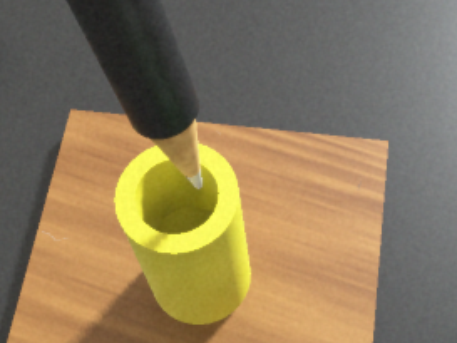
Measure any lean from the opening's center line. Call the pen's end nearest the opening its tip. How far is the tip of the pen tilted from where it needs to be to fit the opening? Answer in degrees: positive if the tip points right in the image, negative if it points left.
+6°
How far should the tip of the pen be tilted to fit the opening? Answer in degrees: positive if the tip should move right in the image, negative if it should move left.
-6°
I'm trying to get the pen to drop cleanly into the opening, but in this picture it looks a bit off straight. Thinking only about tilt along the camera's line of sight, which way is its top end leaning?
Away from the camera
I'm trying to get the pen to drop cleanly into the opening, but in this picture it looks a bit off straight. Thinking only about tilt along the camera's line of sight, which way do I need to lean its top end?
Toward the camera
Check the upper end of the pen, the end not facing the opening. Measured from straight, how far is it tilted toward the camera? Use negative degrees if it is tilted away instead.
-6°
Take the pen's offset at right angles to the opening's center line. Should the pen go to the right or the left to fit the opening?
It should go to the left.
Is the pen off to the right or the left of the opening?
It's off to the right.
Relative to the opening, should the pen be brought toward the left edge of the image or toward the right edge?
It should be brought toward the left edge.
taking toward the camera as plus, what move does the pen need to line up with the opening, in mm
-1.6 mm
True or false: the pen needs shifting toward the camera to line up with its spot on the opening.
False
